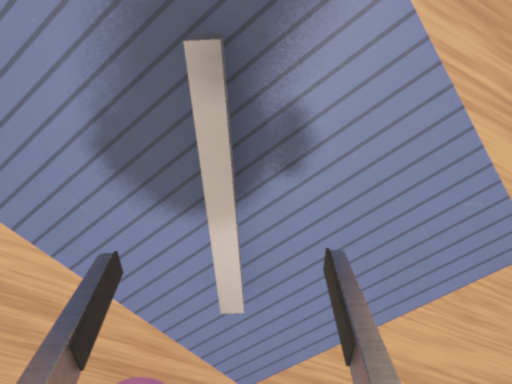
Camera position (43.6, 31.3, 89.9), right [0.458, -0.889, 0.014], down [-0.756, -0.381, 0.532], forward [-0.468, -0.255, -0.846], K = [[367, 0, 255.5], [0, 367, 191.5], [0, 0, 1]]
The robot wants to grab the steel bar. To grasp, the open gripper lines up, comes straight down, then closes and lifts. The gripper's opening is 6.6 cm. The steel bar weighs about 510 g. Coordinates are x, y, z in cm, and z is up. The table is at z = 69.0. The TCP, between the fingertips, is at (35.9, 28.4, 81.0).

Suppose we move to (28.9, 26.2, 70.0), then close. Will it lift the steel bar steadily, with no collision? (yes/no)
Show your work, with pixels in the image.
Open fingertips: (171, 228) and (267, 226)
Their height above the table: 1.0 cm
Way in: clear.
The fingers overlap it by 0.9 cm from their tips.
Width at the pads: 1.8 cm
Once gripped, the pads press on it head-on.
Weight: about 510 g
Center of mass: (221, 199), 2.2 cm horizontally from the middle of where it's gripped
The pads can hold that.
Answer: yes
